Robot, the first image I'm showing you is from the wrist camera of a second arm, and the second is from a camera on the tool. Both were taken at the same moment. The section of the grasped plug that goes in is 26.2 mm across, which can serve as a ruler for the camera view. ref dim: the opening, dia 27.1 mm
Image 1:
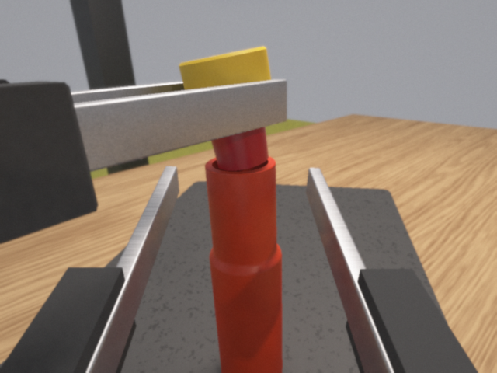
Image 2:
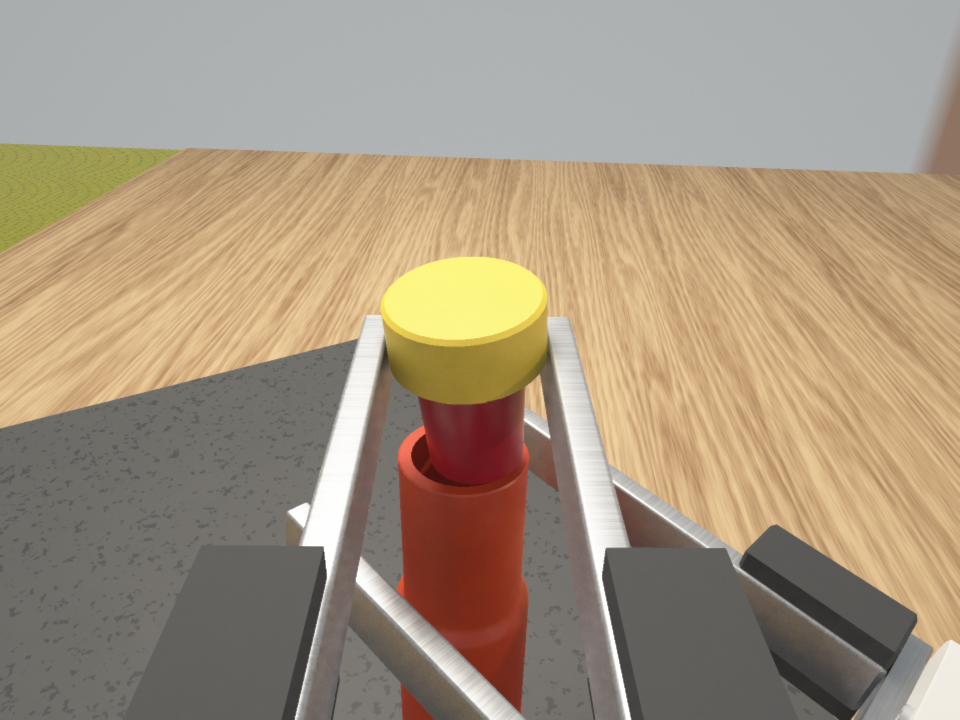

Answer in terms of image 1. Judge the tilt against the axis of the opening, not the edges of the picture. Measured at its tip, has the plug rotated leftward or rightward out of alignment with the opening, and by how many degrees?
Rightward, 8°

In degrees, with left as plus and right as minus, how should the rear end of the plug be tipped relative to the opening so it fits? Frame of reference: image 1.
-8°

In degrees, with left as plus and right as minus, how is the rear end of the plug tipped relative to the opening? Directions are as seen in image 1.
+8°

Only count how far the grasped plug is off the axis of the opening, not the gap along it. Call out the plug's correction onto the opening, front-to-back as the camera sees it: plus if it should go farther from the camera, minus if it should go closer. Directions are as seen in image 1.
+3 mm

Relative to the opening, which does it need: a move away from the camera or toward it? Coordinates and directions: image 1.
away

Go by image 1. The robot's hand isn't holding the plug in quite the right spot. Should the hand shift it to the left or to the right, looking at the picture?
It should shift it to the left.
